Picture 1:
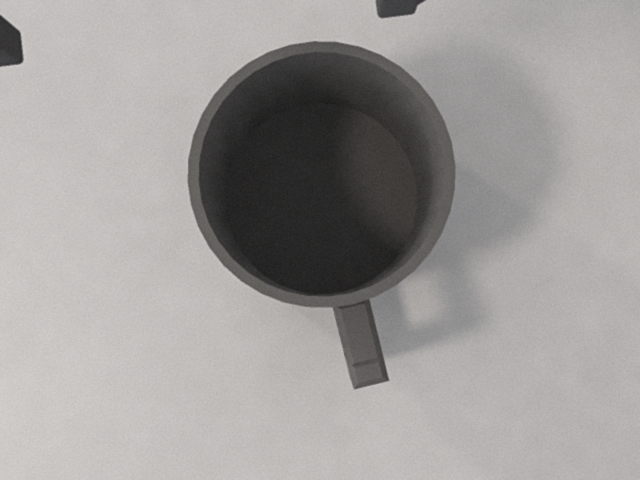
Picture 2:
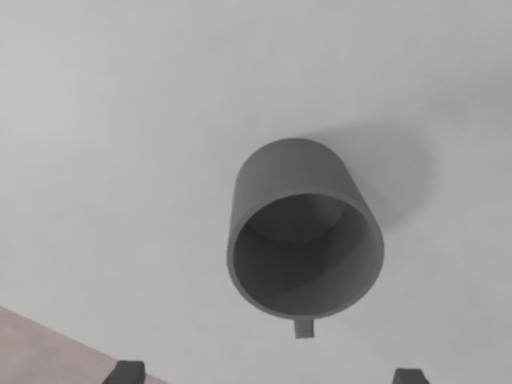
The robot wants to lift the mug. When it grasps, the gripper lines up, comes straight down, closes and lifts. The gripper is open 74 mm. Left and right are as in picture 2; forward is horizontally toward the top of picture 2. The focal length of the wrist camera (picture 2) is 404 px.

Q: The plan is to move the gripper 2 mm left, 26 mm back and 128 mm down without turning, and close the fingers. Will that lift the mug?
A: Yes

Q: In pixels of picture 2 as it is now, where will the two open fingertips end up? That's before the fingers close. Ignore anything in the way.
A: (199, 229) and (319, 234)

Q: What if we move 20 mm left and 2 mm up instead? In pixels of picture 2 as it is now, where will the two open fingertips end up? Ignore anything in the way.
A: (75, 375) and (327, 382)

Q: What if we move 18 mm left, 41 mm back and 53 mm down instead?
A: (144, 339) and (305, 344)
